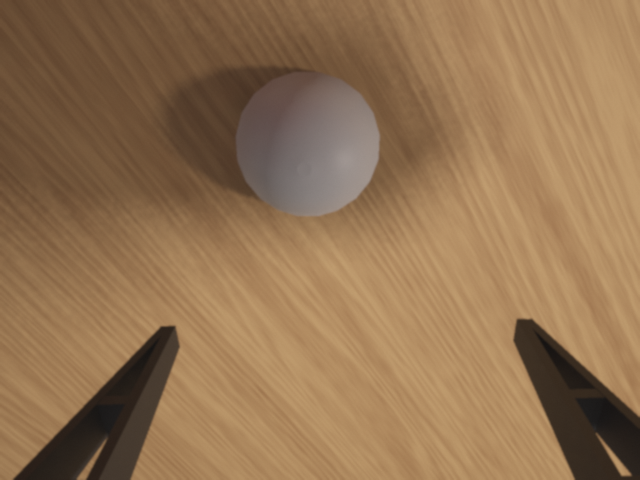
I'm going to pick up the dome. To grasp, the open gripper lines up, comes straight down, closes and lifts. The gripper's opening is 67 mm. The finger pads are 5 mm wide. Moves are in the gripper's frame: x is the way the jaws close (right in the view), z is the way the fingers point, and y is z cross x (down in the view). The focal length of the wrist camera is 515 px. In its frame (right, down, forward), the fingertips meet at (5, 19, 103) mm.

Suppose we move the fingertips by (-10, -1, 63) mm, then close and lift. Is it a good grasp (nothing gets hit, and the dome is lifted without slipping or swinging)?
No
